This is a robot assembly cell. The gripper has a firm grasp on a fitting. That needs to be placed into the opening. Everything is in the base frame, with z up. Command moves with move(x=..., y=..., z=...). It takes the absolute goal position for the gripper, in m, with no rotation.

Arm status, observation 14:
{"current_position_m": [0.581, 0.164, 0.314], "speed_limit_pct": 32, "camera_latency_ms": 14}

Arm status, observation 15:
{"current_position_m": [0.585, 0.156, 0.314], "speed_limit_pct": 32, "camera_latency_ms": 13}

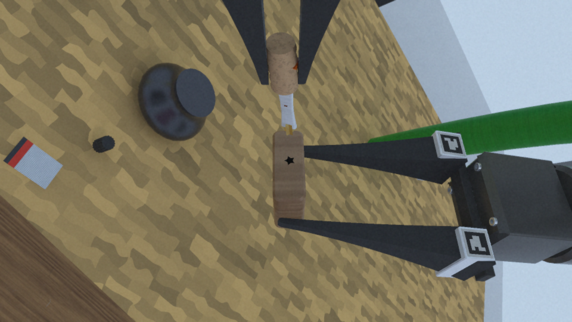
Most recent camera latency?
13 ms
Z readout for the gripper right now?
0.314 m
